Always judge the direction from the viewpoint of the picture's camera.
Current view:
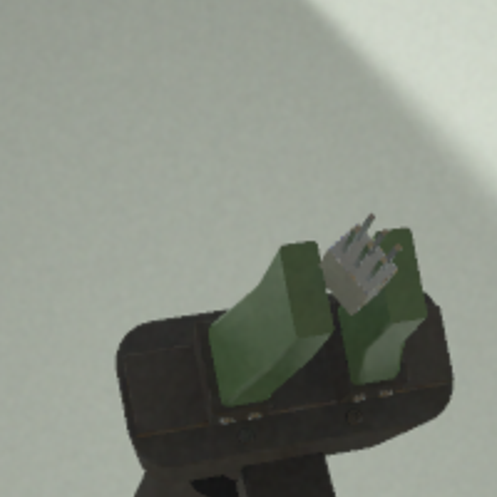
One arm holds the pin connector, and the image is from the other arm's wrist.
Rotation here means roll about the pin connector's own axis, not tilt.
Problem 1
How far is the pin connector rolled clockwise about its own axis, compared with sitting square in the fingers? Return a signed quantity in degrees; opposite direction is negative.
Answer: -31.1
